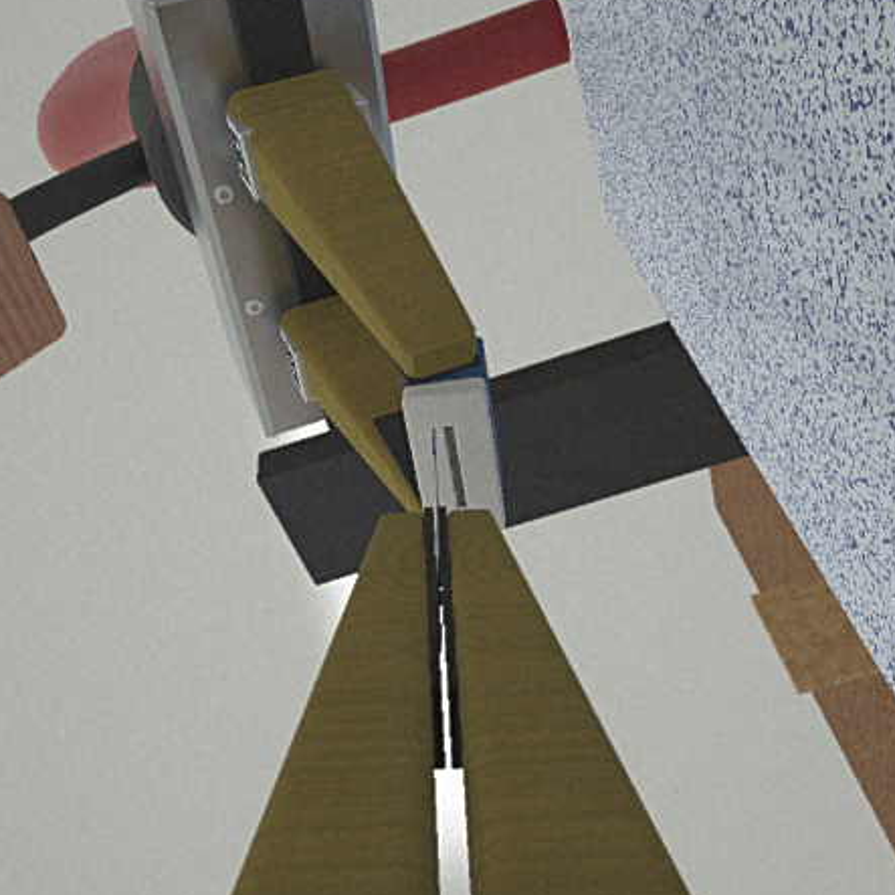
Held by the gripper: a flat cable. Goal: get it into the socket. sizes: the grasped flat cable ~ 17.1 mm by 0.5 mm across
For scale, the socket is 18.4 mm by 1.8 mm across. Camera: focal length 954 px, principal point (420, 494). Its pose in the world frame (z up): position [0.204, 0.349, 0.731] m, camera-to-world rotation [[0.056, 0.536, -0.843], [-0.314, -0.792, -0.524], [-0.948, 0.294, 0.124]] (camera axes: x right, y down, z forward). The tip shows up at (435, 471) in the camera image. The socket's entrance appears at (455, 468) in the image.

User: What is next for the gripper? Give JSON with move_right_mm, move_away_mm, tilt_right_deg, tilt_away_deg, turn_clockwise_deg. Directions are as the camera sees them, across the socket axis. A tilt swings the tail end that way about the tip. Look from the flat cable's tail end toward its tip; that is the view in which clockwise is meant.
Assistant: {"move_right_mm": 3.6, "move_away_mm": 5.2, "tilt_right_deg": -2, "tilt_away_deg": 4, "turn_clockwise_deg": -7}
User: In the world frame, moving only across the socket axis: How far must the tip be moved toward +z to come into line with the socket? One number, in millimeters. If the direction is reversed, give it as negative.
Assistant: -2
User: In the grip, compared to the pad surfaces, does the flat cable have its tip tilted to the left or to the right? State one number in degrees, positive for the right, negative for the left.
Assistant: 0.8
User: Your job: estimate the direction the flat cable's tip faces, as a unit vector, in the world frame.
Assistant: [-1.00, -0.06, -0.04]
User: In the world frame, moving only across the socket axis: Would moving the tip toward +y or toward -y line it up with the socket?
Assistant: -y
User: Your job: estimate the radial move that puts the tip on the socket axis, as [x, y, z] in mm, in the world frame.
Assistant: [0.2, -6.1, -1.8]
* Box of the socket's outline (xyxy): [443, 426, 467, 508]
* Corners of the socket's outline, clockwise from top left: (443, 427), (453, 426), (467, 507), (458, 508)
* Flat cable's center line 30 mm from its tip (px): (438, 565)
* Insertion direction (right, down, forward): [0.04, -0.56, 0.83]
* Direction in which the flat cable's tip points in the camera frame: [0.00, -0.50, 0.87]
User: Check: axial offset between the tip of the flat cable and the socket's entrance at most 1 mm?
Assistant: No
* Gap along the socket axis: 9 mm
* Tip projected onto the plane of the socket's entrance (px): (436, 444)
